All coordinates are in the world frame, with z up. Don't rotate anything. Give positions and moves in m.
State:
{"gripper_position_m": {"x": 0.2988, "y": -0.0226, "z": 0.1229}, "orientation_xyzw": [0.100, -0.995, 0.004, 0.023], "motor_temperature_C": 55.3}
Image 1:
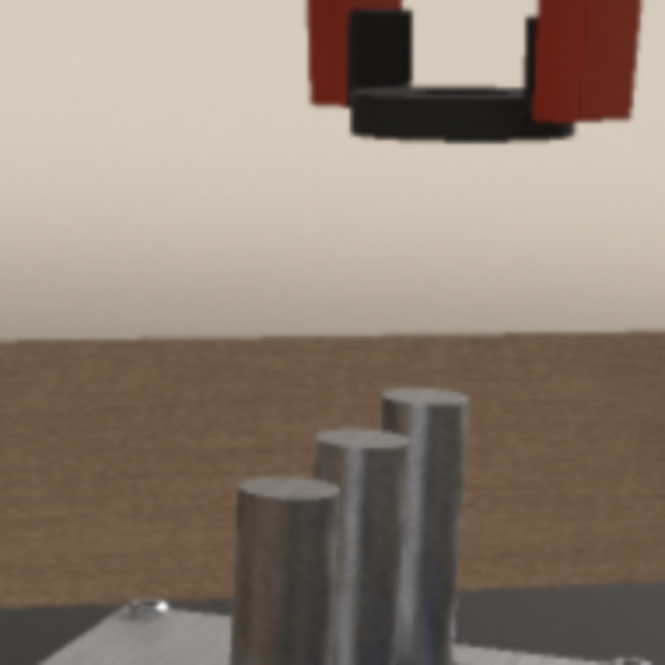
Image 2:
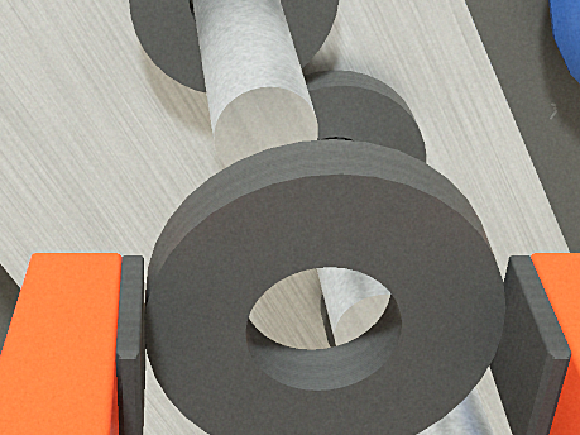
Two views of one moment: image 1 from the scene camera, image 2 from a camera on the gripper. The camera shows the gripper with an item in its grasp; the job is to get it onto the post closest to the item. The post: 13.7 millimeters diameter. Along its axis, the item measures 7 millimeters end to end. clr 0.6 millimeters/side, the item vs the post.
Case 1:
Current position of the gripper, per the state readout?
{"x": 0.2988, "y": -0.0226, "z": 0.1229}
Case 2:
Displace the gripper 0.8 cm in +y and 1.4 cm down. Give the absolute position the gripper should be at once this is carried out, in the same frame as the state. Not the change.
{"x": 0.2988, "y": -0.0146, "z": 0.1089}
